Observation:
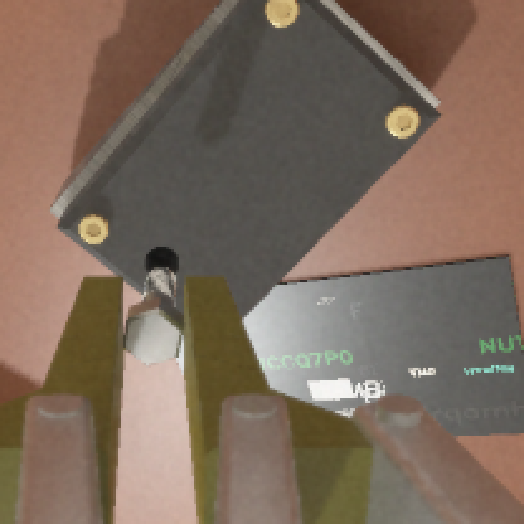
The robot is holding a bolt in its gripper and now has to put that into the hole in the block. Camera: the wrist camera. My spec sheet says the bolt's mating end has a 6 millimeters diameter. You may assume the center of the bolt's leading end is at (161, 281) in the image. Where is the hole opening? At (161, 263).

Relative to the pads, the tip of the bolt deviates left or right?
Right
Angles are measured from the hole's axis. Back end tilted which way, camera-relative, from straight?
Away from the camera.
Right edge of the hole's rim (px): (179, 264)
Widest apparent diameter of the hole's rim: 35 px
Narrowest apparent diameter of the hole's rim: 33 px
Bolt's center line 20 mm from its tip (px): (154, 329)
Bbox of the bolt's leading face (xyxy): [146, 267, 177, 295]
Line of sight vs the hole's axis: 20 degrees
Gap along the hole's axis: 11.0 mm
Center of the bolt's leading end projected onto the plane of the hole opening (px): (163, 261)
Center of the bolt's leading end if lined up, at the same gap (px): (160, 283)
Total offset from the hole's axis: 0.4 mm
